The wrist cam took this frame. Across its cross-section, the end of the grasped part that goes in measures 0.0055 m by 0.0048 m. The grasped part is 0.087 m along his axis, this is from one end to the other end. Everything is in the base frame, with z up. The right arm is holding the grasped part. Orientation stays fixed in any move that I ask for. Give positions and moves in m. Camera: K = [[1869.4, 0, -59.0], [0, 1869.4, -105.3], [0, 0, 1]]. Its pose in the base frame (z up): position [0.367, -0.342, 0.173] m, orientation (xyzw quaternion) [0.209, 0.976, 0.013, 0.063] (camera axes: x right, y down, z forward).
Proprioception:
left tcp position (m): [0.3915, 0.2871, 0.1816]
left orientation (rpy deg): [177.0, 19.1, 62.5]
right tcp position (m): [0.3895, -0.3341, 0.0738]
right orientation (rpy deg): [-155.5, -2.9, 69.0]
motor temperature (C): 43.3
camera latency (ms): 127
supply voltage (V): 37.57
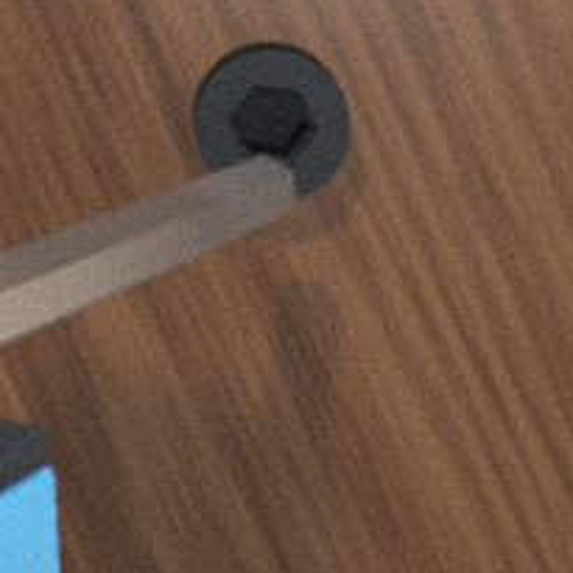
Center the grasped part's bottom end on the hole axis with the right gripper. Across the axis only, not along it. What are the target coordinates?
[0.3873, -0.3369, 0.0738]

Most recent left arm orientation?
[177.0, 19.1, 62.5]
